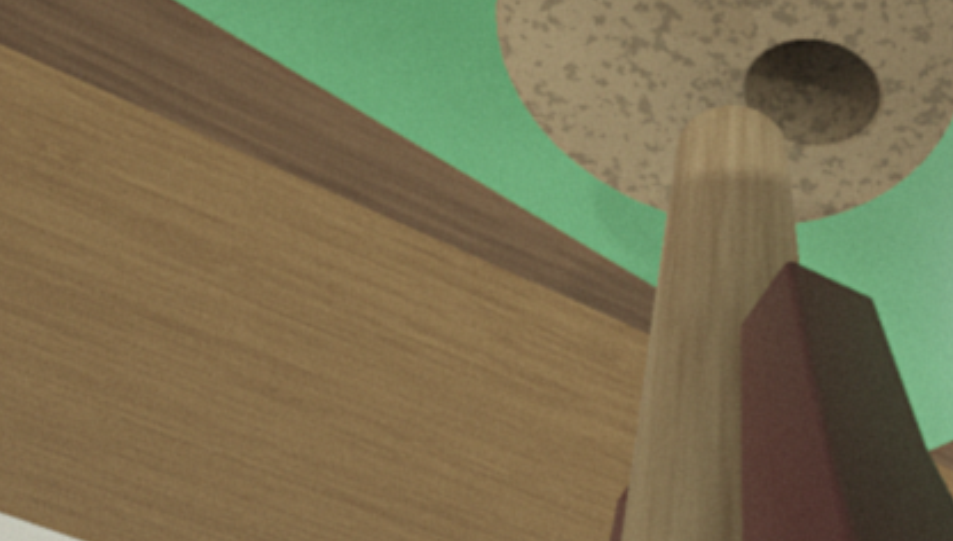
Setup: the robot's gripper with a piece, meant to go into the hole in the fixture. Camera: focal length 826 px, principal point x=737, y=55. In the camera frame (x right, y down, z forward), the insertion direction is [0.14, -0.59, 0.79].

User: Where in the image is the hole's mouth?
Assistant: x=810, y=97
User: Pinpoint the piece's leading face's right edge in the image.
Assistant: x=786, y=162
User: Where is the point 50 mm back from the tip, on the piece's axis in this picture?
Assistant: x=728, y=423
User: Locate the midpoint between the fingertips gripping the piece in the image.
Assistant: x=737, y=409
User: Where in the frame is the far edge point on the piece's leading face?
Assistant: x=726, y=203
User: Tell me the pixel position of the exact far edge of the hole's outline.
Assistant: x=800, y=146
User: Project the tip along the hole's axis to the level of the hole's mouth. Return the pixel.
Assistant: x=740, y=116
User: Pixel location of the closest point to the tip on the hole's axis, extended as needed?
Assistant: x=806, y=136
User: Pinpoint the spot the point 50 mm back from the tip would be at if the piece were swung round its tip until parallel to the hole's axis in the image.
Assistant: x=658, y=494
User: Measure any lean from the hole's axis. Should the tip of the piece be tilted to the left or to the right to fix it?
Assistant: The tip should be tilted to the right.
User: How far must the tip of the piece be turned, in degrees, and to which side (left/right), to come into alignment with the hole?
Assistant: 7 degrees, right
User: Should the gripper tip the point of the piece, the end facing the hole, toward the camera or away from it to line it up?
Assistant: Toward the camera
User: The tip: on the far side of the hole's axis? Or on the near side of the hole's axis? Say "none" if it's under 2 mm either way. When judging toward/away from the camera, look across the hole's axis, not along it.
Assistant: far side
